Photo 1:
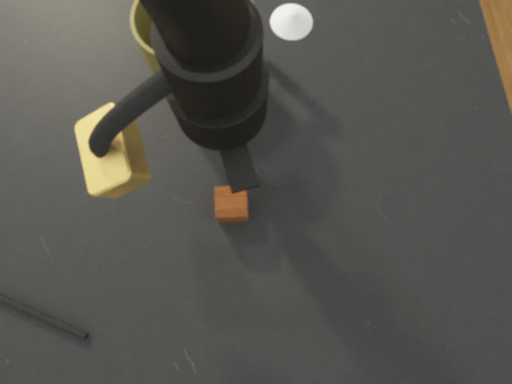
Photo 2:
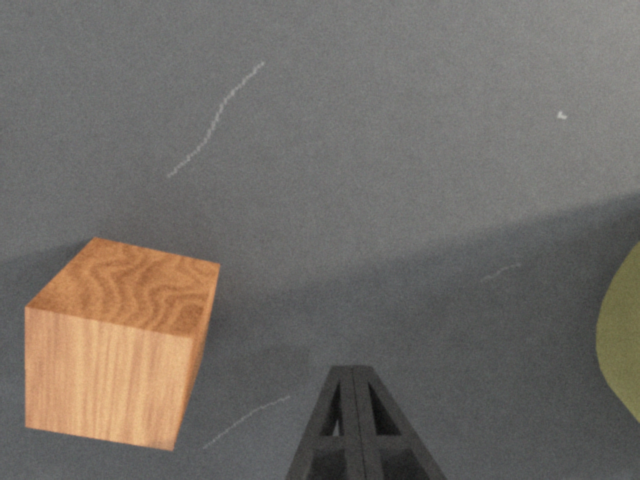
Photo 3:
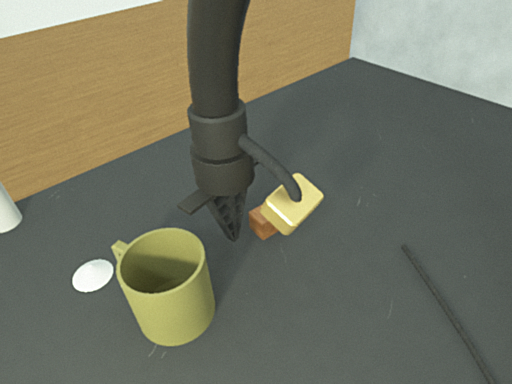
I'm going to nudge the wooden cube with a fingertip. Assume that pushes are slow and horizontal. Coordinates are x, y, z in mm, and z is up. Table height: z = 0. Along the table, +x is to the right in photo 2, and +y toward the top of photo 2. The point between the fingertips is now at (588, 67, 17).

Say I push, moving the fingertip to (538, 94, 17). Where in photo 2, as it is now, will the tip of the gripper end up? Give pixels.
(125, 291)

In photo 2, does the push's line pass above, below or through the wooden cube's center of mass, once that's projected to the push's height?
Above it

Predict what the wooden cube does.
It slides, and turns counterclockwise by about 45° (seen from above).

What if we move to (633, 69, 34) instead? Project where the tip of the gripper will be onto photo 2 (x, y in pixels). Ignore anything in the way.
(575, 429)

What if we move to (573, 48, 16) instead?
(291, 440)

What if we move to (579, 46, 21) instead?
(317, 461)

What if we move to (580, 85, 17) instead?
(319, 323)
